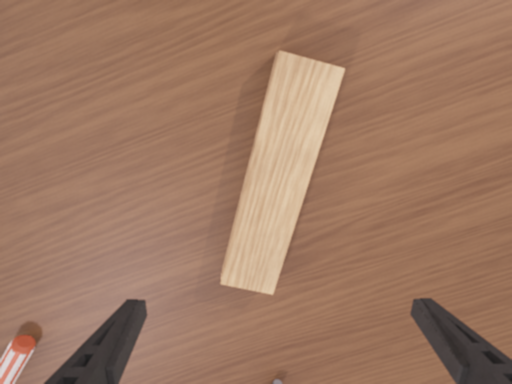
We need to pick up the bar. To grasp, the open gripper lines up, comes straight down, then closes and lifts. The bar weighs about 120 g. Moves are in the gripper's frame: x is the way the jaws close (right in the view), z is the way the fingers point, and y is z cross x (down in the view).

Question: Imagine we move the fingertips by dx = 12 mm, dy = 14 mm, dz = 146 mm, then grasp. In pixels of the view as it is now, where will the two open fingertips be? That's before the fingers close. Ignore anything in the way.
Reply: [222, 192] and [335, 193]

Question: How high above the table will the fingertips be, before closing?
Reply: 20 mm

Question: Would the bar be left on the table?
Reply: No.
